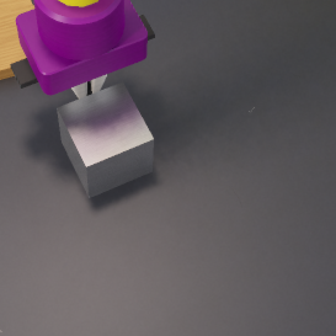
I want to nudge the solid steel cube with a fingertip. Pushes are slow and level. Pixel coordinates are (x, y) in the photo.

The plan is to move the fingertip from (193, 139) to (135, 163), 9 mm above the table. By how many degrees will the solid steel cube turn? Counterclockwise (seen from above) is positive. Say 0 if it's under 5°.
-22
